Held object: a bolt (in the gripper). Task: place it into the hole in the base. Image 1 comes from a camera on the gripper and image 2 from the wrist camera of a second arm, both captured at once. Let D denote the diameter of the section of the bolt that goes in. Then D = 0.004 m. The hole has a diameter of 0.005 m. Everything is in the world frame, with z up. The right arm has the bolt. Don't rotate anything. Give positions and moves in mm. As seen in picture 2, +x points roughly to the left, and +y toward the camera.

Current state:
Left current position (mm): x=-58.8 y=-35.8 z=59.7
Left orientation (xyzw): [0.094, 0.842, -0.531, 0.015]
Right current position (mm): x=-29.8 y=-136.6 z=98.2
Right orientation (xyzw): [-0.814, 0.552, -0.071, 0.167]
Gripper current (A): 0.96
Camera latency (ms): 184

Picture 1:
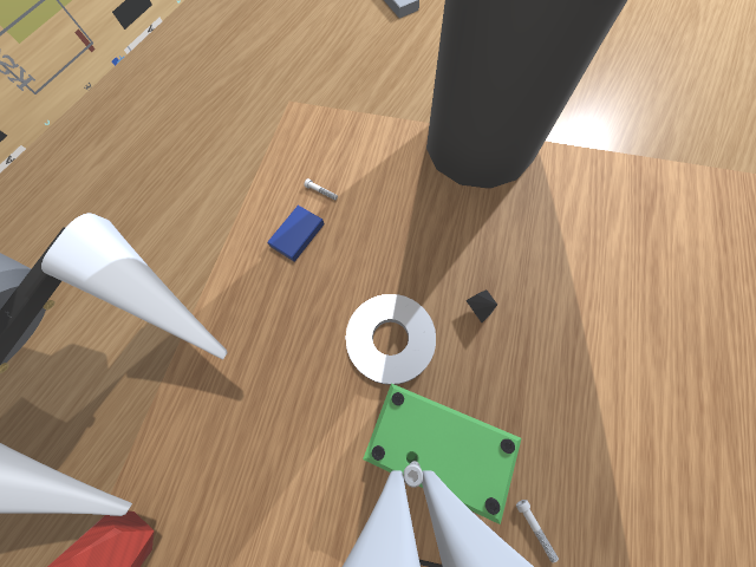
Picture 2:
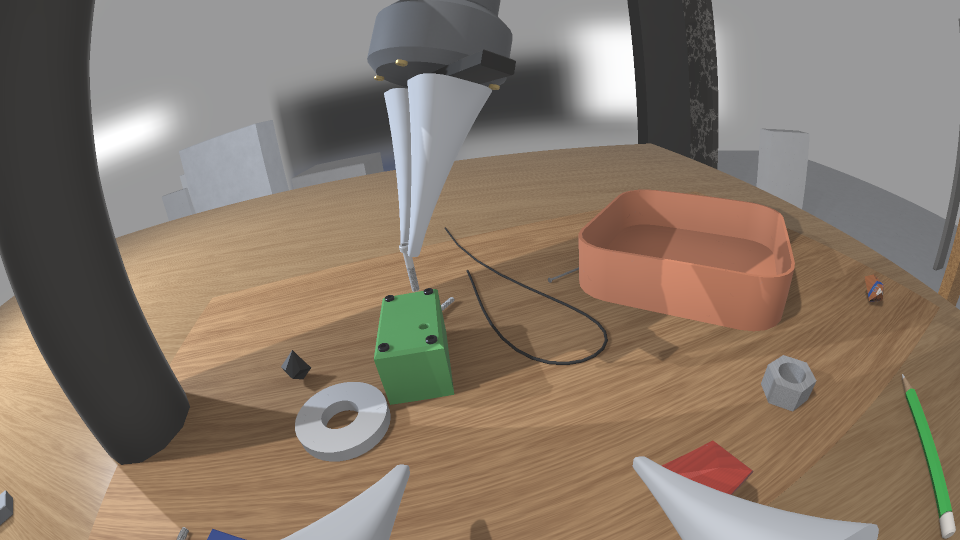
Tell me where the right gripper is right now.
x=-29.8 y=-136.6 z=98.2

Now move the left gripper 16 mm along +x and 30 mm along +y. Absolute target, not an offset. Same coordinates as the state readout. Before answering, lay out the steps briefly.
Now at x=-58.8 y=-35.8 z=59.7
Move by x=16.0 y=30.0 z=0.0
x: -58.8 + 16.0 = -42.8
y: -35.8 + 30.0 = -5.8
z: 59.7 + 0.0 = 59.7
=> x=-42.8 y=-5.8 z=59.7
